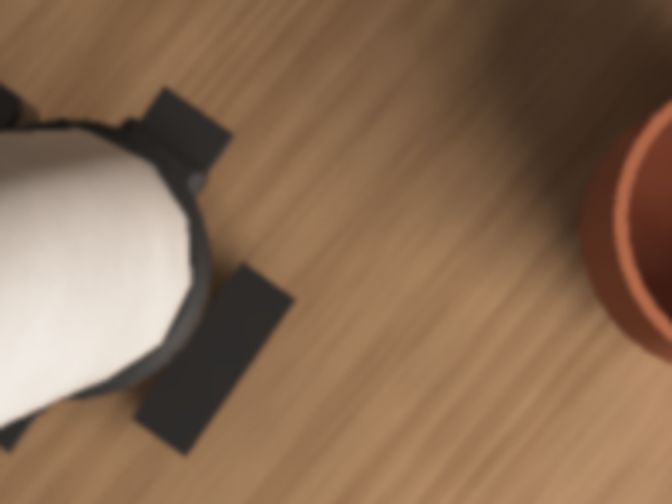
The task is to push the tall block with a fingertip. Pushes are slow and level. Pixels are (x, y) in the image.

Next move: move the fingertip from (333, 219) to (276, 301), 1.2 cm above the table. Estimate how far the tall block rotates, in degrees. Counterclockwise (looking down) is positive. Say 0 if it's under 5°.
0
